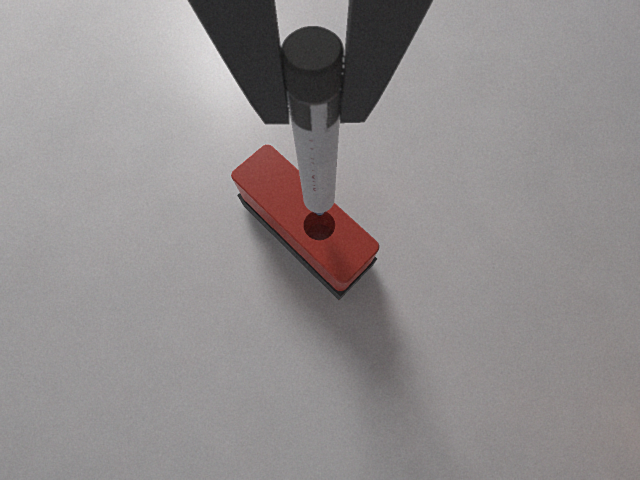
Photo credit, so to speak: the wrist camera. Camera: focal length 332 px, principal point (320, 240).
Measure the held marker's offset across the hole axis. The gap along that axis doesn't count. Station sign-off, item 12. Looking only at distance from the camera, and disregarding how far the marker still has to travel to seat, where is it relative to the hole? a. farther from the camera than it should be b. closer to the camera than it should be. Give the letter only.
a
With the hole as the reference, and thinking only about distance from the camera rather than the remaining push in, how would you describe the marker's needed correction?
Closer to the camera
